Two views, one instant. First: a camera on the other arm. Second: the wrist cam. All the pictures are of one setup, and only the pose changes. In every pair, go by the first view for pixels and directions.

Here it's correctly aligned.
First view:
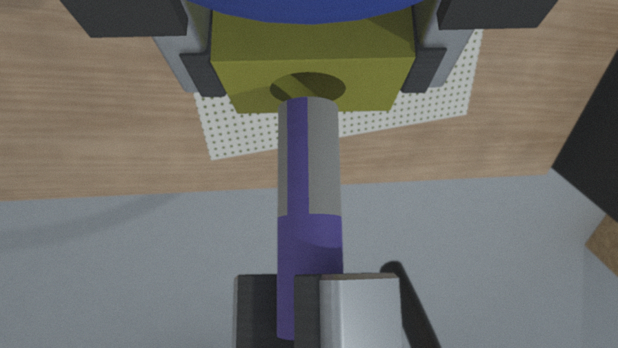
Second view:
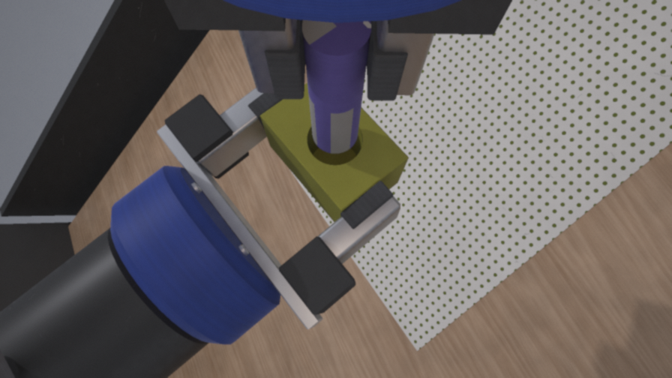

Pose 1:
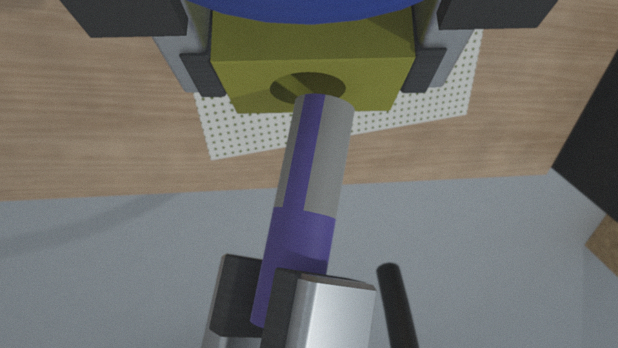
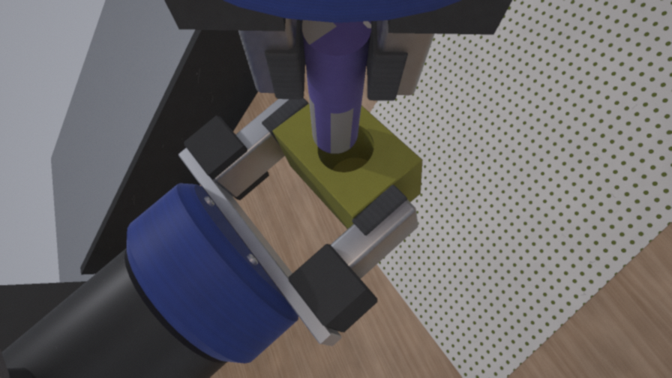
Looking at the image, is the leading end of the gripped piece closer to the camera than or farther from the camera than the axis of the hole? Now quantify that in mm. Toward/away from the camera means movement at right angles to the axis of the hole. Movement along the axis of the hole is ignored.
0 mm
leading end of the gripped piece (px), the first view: (324, 106)
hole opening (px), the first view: (307, 90)
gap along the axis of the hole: 6 mm

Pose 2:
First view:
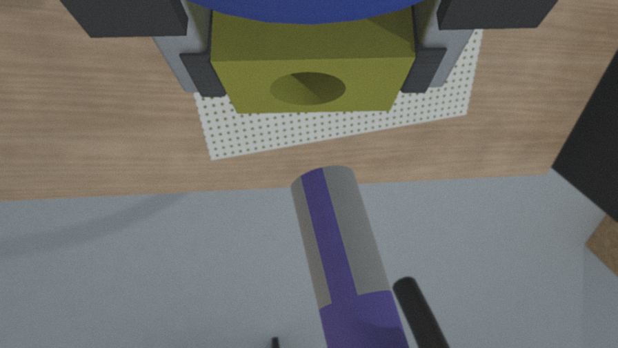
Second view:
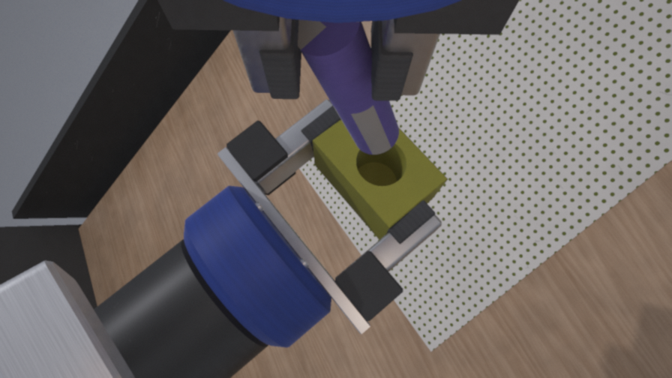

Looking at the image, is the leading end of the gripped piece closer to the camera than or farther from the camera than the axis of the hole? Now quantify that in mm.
closer, 4 mm
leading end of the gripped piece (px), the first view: (322, 181)
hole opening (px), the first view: (307, 90)
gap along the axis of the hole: 32 mm
